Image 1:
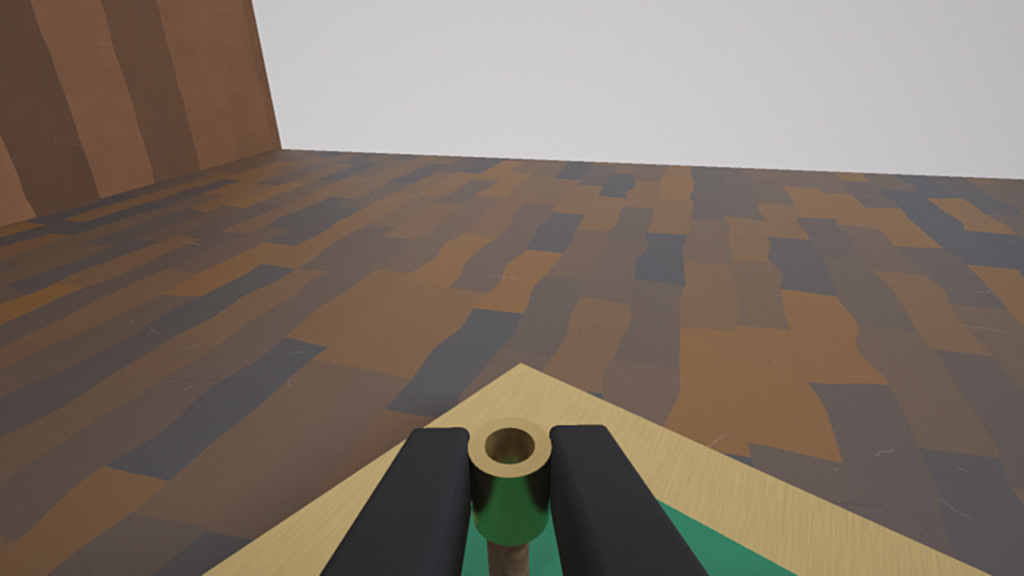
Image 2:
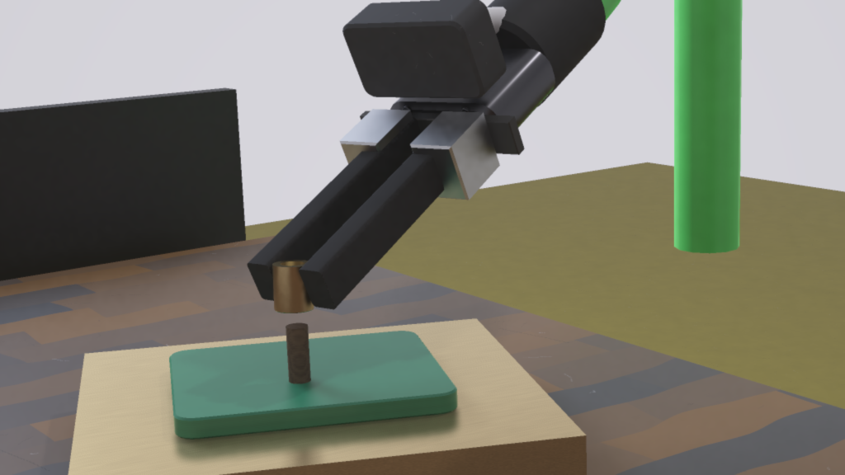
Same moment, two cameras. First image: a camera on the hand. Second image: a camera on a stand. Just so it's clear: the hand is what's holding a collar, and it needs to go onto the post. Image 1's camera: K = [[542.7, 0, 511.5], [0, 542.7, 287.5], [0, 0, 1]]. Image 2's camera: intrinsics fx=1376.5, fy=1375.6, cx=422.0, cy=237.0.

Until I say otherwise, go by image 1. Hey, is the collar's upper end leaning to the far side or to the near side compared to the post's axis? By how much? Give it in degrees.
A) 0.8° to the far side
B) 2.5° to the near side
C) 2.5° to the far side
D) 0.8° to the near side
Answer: B
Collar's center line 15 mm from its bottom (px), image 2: [292, 273]
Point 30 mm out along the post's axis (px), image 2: [292, 255]
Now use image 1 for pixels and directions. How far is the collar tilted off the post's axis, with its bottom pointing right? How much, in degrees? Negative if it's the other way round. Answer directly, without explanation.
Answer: -0.8
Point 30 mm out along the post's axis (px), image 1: [503, 428]
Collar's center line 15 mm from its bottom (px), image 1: [509, 461]
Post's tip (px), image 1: [507, 536]
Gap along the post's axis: 7.1 mm
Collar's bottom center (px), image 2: [294, 309]
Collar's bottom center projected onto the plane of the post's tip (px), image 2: [295, 325]
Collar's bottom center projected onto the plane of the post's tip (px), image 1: [511, 536]
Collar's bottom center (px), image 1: [510, 512]
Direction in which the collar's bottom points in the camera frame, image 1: [0.01, 0.89, 0.46]
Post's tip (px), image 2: [296, 325]
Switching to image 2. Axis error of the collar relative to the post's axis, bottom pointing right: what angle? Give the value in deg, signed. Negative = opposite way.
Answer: -1.1
